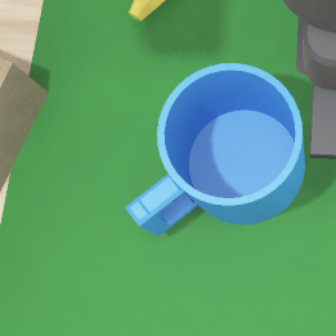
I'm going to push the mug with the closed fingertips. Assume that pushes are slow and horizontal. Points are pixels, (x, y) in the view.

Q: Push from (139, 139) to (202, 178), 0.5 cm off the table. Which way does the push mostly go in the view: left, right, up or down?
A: right

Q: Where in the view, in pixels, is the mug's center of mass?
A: (229, 159)

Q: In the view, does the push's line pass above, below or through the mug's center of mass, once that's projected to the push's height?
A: Below it

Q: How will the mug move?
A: It slides, and turns counterclockwise by about 15° (seen from above).
